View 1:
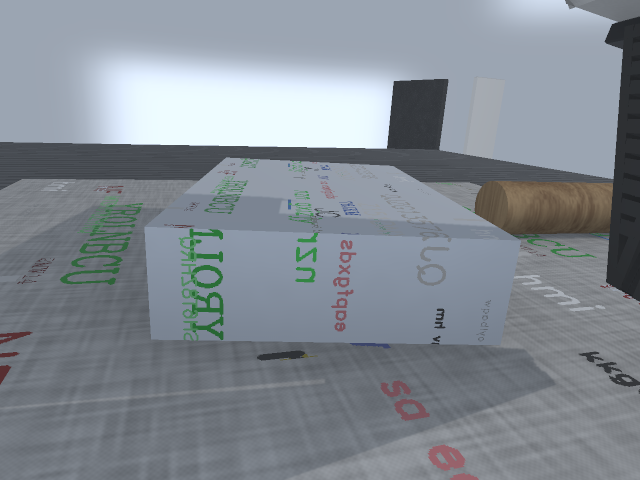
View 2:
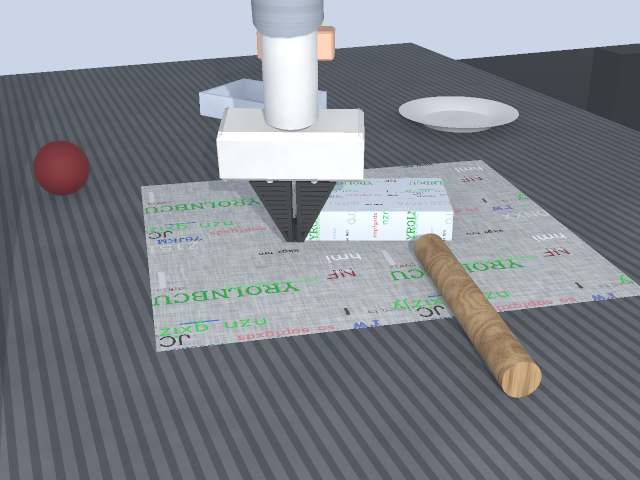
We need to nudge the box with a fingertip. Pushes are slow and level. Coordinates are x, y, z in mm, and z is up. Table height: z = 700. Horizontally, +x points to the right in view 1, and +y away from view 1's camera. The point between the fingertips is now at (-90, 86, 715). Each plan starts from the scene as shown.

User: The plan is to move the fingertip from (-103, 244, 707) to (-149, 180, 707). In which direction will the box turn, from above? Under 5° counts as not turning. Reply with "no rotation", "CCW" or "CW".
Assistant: CCW

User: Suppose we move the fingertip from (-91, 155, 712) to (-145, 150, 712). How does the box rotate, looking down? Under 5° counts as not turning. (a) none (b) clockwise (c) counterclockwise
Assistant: a

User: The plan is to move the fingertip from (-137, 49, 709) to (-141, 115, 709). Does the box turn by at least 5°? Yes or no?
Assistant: Yes

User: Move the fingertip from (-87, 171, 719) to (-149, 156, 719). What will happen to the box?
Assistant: It slides along with almost no turn.

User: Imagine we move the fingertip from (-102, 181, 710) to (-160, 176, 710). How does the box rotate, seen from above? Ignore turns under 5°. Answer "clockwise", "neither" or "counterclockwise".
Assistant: counterclockwise

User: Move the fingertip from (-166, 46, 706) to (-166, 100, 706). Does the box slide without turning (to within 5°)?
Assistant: Yes.

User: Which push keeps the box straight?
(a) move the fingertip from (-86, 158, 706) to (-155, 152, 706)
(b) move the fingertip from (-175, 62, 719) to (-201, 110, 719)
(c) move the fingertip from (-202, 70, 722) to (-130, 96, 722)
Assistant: (a)

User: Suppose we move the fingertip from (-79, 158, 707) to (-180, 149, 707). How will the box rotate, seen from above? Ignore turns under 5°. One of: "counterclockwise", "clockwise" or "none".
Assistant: none

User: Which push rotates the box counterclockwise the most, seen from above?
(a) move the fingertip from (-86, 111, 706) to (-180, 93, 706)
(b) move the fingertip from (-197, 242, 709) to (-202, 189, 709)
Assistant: (b)

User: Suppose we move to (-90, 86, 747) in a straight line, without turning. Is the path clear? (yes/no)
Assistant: yes
